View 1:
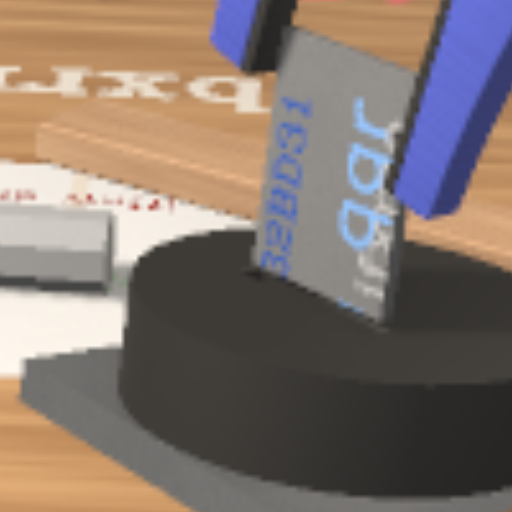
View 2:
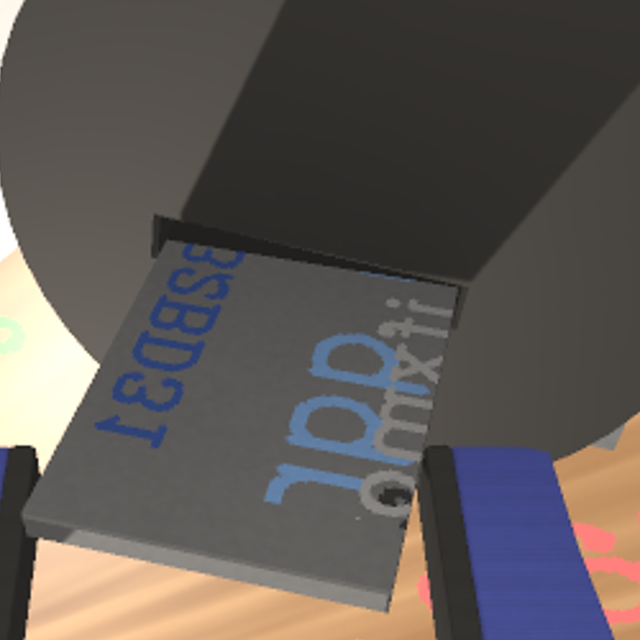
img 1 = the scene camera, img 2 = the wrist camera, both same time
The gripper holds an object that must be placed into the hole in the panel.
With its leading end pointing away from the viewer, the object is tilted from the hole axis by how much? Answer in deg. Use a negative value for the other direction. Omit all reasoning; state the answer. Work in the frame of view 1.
0
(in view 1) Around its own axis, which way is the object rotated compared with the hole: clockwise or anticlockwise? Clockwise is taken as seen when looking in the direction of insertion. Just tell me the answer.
Anticlockwise
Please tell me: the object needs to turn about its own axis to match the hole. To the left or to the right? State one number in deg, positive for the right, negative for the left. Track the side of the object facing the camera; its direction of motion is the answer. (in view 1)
-5
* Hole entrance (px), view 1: (311, 299)
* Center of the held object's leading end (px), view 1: (320, 291)
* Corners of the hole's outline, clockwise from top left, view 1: (241, 269), (262, 266), (385, 330), (363, 334)
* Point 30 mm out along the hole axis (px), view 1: (342, 73)
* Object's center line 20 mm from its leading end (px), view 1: (341, 142)
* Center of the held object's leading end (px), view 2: (309, 272)
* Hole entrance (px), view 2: (305, 271)
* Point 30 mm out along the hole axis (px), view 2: (205, 535)
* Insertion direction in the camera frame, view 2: [0.26, -0.67, 0.70]
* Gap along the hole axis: 1.1 mm
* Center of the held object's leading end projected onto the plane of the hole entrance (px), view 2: (312, 264)
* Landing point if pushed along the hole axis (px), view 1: (319, 299)
